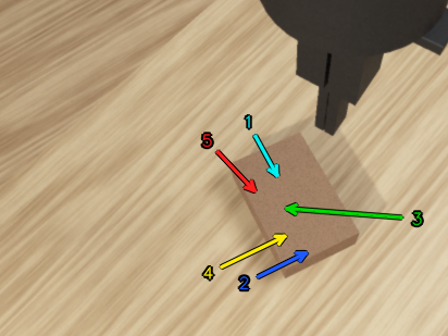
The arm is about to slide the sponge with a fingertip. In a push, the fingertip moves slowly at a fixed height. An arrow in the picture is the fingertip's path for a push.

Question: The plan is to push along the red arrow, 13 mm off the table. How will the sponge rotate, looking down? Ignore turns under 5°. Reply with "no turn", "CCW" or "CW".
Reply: CCW
